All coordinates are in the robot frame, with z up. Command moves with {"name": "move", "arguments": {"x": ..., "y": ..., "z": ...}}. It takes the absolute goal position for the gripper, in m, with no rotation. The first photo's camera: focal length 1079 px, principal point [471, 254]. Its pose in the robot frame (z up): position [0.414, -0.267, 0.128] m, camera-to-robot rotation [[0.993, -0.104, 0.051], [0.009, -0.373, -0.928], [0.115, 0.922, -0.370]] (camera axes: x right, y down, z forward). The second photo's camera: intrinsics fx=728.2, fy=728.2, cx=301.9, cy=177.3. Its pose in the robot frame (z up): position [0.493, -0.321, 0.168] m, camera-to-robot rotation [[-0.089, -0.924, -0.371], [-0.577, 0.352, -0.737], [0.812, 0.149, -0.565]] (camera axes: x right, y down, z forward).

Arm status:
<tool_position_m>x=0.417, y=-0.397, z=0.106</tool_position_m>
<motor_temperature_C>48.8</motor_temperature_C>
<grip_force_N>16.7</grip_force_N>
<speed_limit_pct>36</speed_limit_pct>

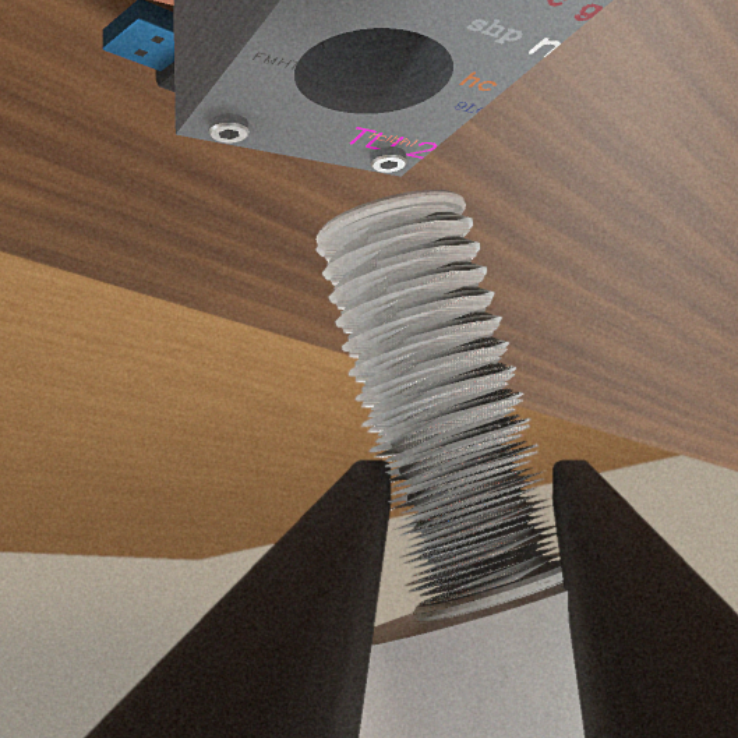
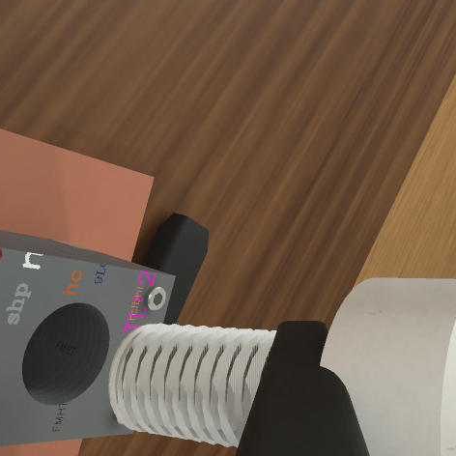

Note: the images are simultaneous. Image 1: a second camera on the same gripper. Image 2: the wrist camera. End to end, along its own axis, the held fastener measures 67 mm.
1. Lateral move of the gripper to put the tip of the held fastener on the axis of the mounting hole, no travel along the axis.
{"name": "move", "arguments": {"x": 0.417, "y": -0.395, "z": 0.106}}
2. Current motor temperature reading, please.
48.8 C
